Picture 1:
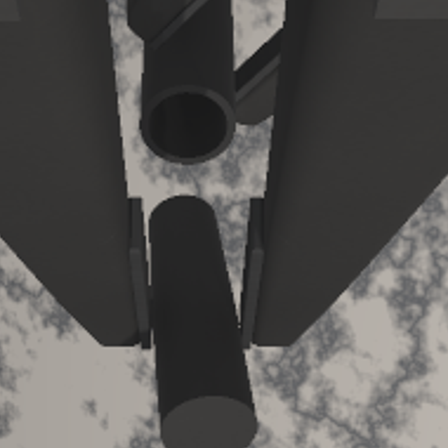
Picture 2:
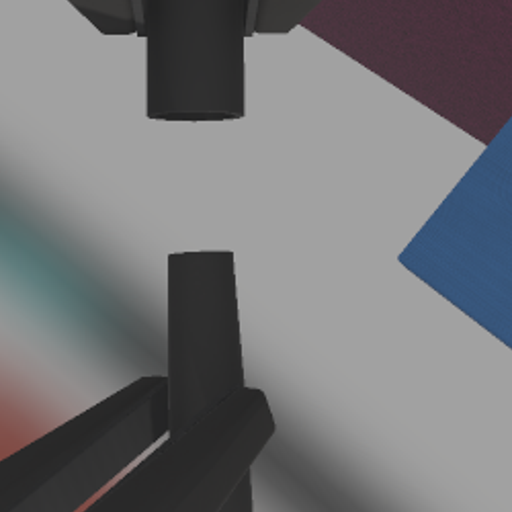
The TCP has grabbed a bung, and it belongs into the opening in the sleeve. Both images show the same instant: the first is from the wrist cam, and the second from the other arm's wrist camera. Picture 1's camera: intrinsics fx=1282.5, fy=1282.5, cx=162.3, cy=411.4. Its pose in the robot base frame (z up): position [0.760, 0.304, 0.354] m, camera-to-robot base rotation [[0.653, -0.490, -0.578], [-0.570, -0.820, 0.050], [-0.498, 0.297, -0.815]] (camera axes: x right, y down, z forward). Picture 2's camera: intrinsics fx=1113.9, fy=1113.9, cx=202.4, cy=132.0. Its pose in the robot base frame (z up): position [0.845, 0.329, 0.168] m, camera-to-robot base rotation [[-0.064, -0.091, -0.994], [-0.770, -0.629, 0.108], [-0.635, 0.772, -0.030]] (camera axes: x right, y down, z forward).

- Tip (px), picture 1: (182, 222)
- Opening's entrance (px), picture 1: (187, 126)
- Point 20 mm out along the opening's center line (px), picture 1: (187, 202)
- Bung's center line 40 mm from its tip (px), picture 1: (205, 405)
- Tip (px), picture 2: (200, 253)
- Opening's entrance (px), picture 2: (195, 116)
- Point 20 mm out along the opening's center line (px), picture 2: (195, 237)
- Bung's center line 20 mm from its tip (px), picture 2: (205, 376)
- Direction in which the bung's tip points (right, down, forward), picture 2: [-0.04, -0.98, 0.18]
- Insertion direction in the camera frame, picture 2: [0.00, -1.00, 0.09]
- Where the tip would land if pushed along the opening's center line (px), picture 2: (200, 117)
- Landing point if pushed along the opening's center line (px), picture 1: (183, 134)
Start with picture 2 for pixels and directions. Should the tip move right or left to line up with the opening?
Left
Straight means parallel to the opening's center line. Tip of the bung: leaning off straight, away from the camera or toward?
Away
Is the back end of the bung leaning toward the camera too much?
Yes
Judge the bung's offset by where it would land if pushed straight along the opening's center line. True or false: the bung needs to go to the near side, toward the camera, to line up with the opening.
True
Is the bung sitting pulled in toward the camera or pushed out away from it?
Pushed out away from the camera, 1.8 mm.
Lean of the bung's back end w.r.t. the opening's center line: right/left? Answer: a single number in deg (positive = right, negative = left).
+2
